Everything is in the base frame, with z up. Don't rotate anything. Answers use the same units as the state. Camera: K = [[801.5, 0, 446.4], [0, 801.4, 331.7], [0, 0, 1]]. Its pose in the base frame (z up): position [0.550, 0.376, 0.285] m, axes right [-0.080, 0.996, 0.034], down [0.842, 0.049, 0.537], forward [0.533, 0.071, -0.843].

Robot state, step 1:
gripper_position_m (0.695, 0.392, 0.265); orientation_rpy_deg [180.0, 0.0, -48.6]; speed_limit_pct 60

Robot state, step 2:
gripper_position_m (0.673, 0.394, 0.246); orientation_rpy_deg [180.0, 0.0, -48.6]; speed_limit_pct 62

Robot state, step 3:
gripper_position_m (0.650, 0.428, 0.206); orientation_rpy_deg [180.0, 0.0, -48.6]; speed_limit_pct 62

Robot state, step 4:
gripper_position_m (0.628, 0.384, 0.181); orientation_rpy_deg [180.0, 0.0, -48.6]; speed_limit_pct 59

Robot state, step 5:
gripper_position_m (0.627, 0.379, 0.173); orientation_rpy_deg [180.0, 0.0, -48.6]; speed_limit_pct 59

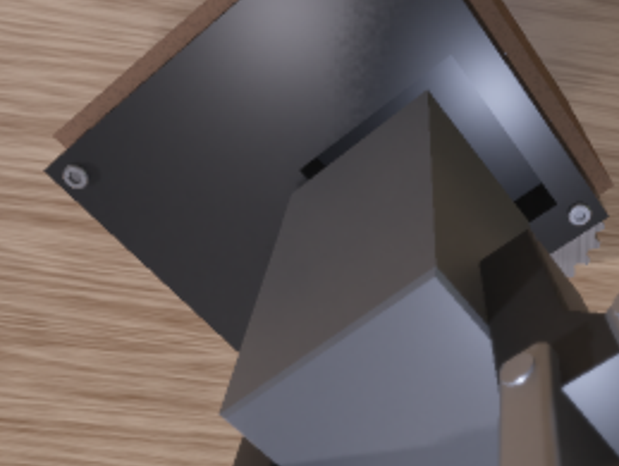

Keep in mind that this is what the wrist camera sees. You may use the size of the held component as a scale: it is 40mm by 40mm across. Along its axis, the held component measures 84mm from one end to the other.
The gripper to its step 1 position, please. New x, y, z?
(0.695, 0.392, 0.265)

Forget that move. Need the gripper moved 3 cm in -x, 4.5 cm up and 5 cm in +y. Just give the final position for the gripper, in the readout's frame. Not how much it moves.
(0.597, 0.429, 0.218)

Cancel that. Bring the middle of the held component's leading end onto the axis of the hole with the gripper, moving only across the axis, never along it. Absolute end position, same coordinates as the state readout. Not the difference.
(0.623, 0.383, 0.173)
